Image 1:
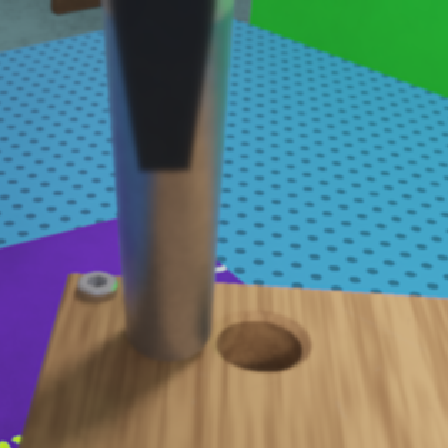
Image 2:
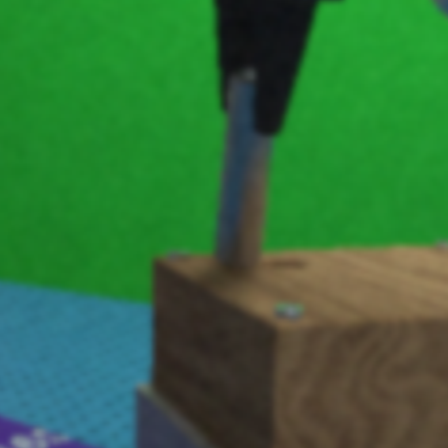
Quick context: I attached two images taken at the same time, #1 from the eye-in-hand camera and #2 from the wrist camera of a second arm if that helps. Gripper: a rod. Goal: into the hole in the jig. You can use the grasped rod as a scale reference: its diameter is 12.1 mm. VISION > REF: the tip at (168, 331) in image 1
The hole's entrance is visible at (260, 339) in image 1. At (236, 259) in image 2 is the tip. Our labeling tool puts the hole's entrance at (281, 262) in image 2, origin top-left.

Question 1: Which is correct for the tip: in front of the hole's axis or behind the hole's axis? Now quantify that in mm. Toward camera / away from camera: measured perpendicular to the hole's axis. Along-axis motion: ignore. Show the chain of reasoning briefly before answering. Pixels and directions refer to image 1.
Image 1: tip at (168, 331), hole at (260, 339)
Image 2: tip at (236, 259), hole at (281, 262)
Let g be the gap along the axis, d the offset away from image 1's camera, and s the offset to the right in image 1
s ≈ -13.0 mm
In image 1 it looks -0.5 mm out along the axis: 0.81 g + 0.59 d + 0.04 s = -0.5
In image 2 it looks 0.0 mm out along the axis: 0.98 g + 0.17 d + 0.08 s = 0.0
Solving: g = 1.4 mm, d = -1.9 mm
Final answer: 1.9 mm in front
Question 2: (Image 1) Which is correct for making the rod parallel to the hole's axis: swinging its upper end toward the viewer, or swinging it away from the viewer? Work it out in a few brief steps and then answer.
Tip at (168, 331)
20 mm back along its center line: (168, 225)
If it were straight, that would be at (175, 201)
The difference has a component of 19.8 px toward the viewer
At about 3.99 px/mm, that's 19.8 / 3.99 = 5.0 mm
Its upper end leans asin(5.0 / 20) = 14° that way, so its tip points away from the viewer
Final answer: away
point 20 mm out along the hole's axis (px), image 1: (278, 212)
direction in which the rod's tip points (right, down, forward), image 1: [0.02, 0.56, 0.83]
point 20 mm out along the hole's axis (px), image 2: (282, 185)
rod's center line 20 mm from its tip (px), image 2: (244, 186)
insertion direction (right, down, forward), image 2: [-0.01, 1.00, 0.02]
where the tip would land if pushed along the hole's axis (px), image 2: (236, 265)
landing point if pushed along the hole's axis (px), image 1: (168, 339)
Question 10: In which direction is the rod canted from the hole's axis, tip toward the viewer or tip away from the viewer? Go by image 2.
away
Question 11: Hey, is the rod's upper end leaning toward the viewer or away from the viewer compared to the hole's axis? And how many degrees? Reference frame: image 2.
14° toward
